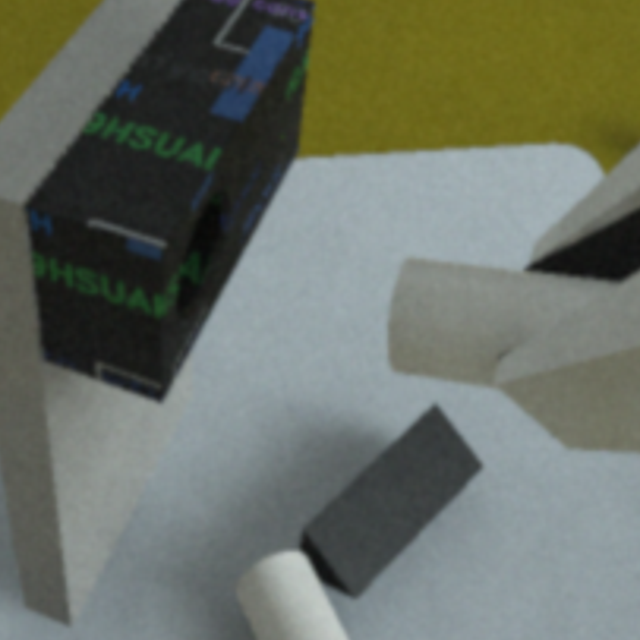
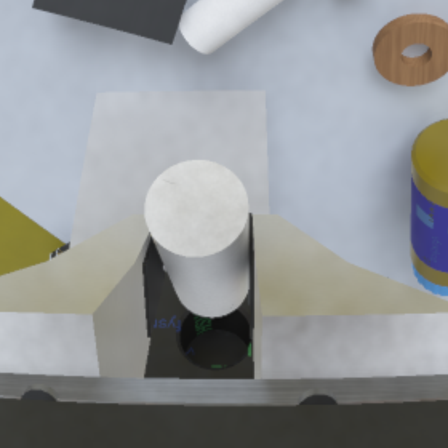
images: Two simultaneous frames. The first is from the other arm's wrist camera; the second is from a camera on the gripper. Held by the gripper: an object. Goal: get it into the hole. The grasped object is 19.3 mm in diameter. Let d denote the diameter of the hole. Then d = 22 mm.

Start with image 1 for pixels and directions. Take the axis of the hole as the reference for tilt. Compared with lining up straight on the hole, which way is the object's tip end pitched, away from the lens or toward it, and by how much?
Away from the lens, 9°

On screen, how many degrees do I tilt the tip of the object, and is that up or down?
10°, up

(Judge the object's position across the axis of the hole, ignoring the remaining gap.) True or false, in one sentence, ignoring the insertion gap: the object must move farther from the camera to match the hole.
True, it must move farther from the camera.

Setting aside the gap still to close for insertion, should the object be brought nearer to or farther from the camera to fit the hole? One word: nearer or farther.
farther

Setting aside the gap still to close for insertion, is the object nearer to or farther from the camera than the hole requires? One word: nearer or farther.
nearer
